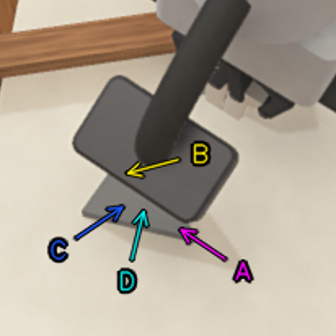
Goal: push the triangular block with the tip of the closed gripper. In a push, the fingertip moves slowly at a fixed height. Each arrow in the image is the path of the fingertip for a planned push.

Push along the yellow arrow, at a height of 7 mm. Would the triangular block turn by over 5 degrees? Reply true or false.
true
